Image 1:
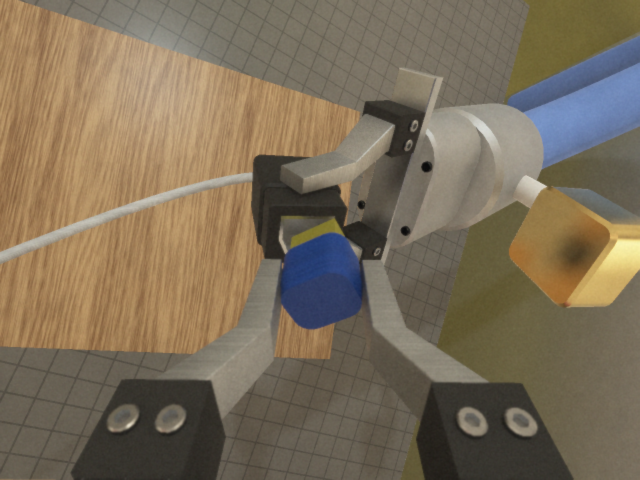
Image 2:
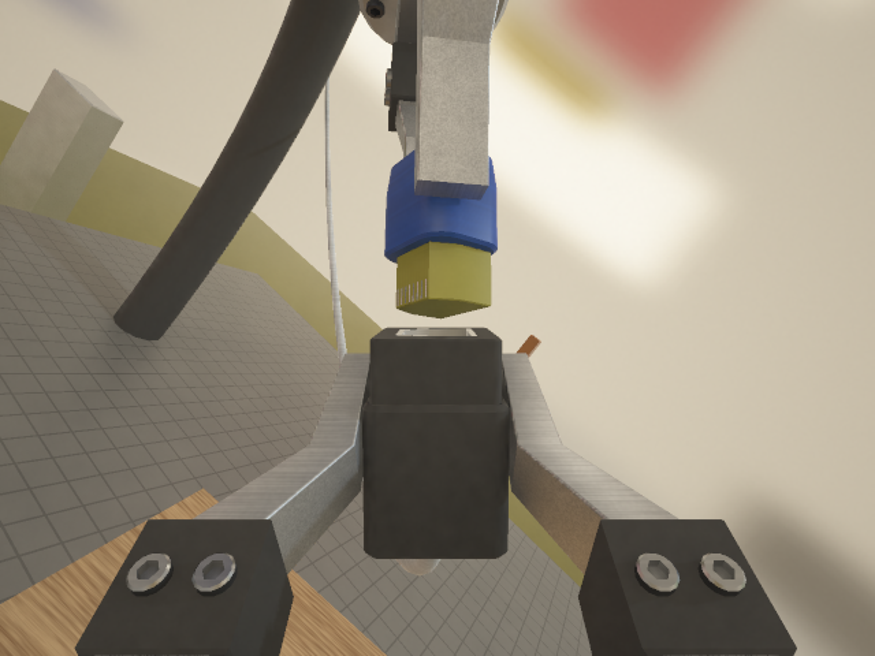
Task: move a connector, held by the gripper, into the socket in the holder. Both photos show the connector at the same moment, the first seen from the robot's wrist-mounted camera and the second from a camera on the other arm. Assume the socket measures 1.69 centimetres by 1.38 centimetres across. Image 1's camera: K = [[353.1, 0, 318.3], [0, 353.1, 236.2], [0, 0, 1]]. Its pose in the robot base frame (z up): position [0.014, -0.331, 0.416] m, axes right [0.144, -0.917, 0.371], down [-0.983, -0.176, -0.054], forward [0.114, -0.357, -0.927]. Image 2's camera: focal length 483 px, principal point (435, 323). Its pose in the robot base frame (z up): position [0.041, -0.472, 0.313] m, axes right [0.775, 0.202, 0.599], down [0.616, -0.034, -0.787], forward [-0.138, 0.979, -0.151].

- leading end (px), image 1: (321, 242)
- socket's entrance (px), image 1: (305, 235)
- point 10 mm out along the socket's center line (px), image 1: (311, 252)
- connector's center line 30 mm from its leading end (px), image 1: (321, 300)
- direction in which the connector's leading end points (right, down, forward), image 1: [0.01, -0.53, 0.85]
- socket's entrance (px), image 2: (435, 332)
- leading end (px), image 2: (439, 308)
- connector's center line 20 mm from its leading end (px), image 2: (440, 216)
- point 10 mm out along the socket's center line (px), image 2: (435, 285)
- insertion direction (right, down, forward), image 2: [0.00, 1.00, 0.07]
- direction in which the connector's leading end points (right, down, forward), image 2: [-0.01, 0.98, -0.19]
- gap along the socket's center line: 5.2 mm
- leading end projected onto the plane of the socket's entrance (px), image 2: (439, 334)
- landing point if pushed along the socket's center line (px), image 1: (318, 233)

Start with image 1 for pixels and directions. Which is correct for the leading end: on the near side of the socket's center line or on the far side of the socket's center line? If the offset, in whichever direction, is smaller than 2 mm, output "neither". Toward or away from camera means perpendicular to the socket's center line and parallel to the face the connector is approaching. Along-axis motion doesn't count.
neither

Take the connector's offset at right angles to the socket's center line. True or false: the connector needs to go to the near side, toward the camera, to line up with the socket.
True

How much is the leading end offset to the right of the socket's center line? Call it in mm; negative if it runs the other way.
+4.5

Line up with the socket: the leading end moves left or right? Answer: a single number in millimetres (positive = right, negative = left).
-4.5

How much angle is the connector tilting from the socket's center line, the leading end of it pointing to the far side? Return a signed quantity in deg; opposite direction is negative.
+7.2

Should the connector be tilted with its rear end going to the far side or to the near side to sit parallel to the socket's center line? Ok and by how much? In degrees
far side, 7.2°

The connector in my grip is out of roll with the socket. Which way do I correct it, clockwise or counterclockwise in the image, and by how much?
Clockwise, by 36.1°.

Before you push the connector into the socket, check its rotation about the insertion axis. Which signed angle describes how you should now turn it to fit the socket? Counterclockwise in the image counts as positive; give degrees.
-36.1°

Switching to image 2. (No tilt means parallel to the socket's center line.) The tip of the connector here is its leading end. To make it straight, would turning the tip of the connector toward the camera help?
No

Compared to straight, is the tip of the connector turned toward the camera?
Yes
